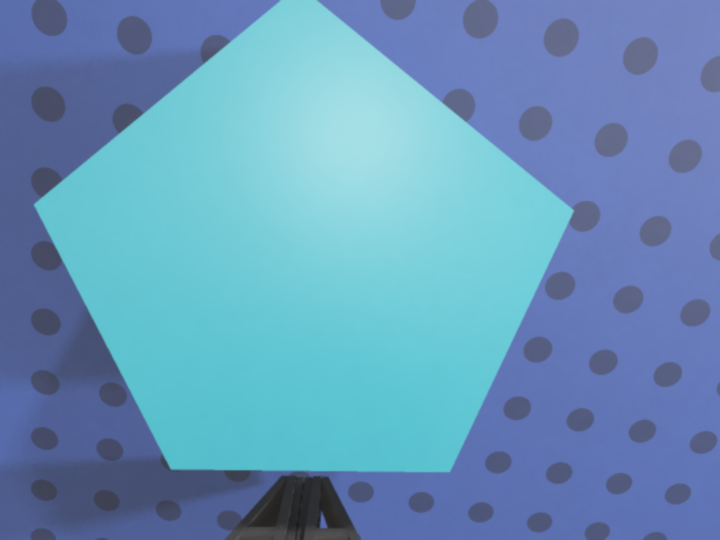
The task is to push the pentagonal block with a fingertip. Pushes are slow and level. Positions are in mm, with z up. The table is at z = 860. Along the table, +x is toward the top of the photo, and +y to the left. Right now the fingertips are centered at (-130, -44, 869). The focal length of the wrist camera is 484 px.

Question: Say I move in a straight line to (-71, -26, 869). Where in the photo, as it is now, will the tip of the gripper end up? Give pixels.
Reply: (185, 207)

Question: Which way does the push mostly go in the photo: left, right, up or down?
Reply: up

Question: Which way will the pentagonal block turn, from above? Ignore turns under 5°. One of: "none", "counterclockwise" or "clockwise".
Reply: clockwise
